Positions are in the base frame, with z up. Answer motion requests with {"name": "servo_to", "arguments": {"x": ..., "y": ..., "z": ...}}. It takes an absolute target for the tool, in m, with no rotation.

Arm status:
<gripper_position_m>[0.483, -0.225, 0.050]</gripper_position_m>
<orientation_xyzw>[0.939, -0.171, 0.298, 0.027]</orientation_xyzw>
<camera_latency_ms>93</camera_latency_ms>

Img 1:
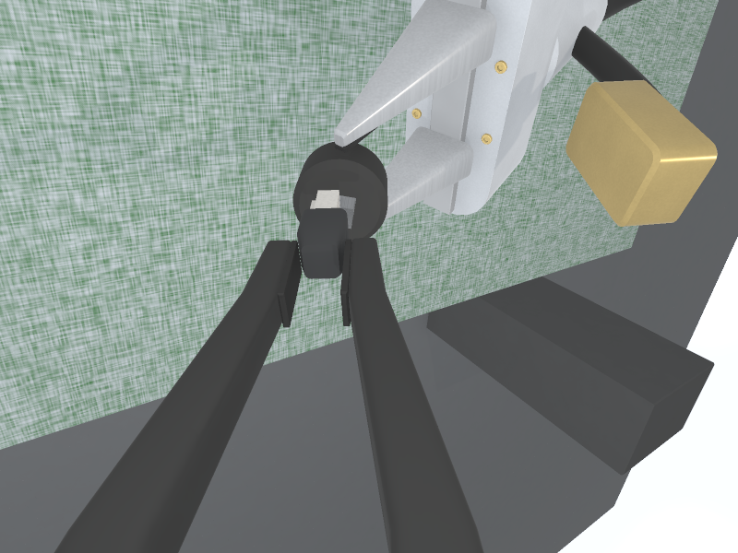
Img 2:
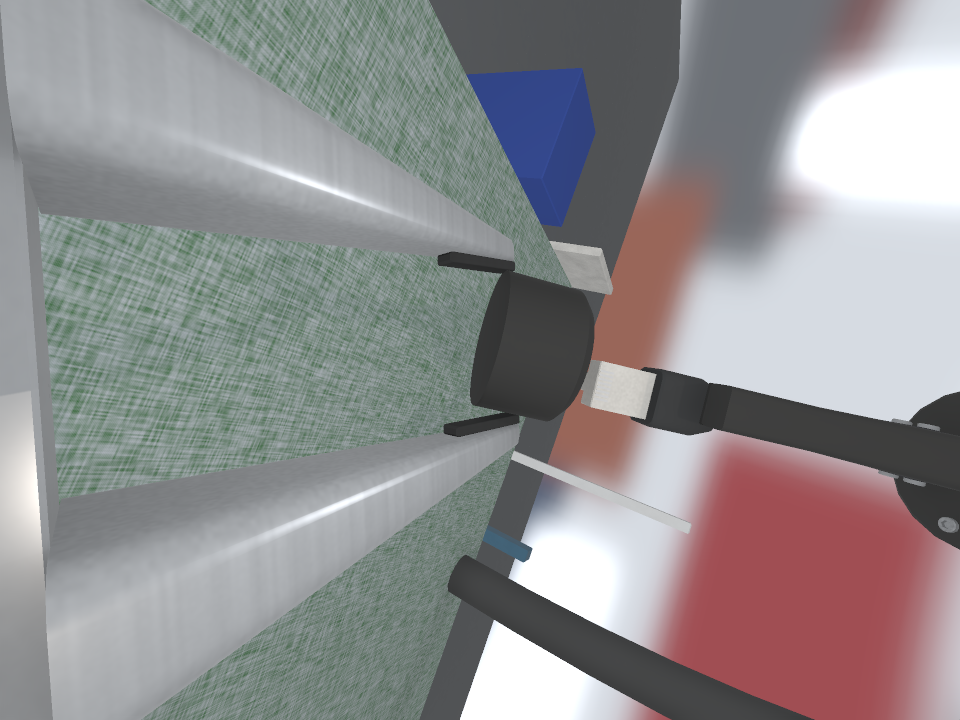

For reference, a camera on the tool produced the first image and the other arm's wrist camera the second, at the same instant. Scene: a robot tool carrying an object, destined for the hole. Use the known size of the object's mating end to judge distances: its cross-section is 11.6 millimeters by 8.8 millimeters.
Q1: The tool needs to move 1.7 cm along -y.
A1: {"name": "servo_to", "arguments": {"x": 0.483, "y": -0.242, "z": 0.050}}
